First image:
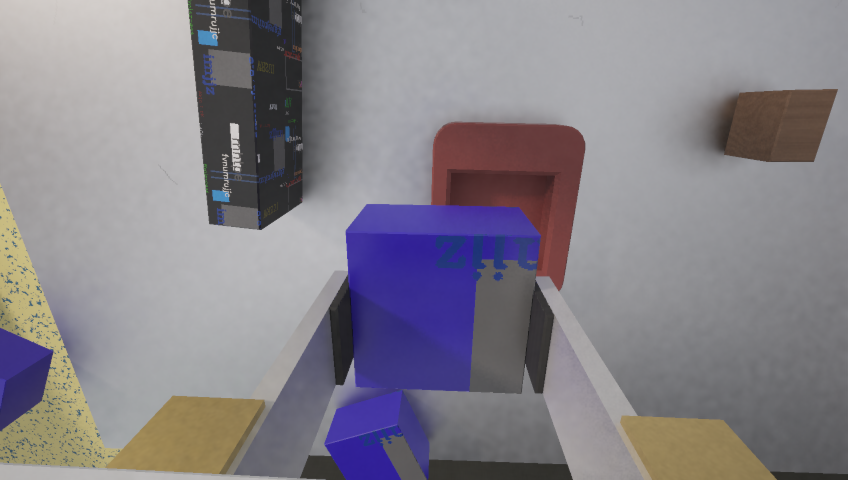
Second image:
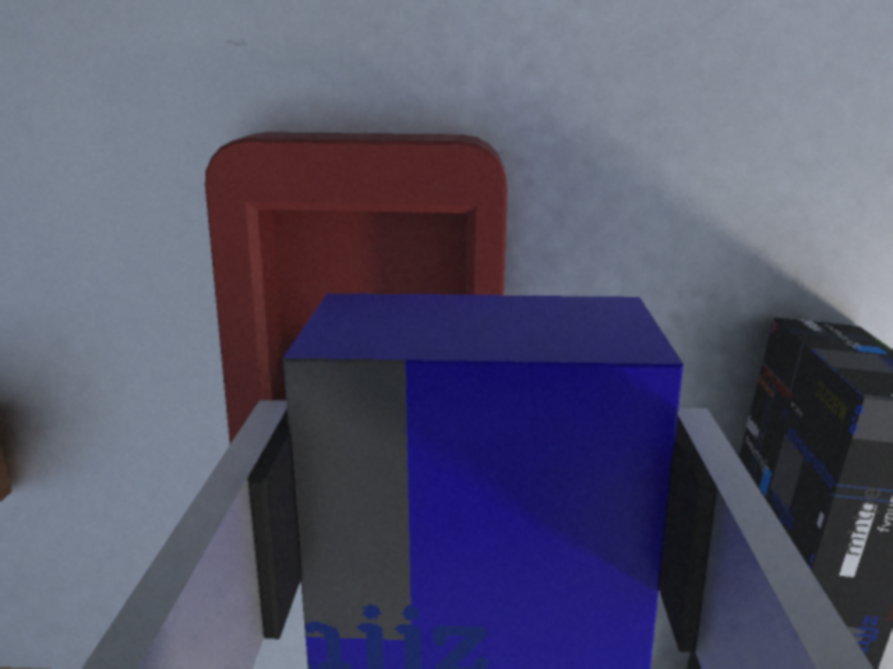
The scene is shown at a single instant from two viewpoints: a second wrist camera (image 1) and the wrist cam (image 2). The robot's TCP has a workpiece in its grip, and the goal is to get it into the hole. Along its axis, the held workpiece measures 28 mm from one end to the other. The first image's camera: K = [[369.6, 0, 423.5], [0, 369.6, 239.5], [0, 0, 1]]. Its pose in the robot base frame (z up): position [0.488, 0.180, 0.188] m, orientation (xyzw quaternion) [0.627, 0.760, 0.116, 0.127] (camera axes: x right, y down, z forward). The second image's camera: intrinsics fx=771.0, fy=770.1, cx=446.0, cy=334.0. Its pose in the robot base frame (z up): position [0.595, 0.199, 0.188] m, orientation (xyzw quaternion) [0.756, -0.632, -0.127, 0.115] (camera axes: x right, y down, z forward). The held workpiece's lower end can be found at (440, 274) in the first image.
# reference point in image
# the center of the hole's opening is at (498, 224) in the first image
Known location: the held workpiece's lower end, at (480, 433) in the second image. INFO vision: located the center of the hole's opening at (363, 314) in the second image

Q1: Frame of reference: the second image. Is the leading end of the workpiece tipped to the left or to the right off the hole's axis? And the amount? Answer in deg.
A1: 0.0°
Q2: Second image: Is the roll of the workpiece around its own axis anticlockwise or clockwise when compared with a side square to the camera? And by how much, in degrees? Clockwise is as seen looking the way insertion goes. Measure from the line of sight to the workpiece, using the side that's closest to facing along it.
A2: 0.0°
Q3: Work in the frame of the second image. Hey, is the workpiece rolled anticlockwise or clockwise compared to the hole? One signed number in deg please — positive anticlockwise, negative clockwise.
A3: 0.6
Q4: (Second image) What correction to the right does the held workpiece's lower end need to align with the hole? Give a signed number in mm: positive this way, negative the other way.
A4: -27.1
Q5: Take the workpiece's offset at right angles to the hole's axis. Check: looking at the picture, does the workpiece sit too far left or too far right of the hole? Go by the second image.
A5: Too far right
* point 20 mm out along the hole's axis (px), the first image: (505, 238)
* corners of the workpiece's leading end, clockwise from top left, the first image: (367, 203), (518, 206), (505, 337), (372, 332)
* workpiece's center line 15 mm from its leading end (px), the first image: (440, 295)
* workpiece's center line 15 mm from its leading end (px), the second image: (479, 481)
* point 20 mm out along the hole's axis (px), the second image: (349, 343)
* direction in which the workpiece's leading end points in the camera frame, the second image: [0.05, -0.33, 0.94]
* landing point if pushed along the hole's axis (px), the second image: (481, 318)
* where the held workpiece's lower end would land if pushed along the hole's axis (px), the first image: (441, 222)
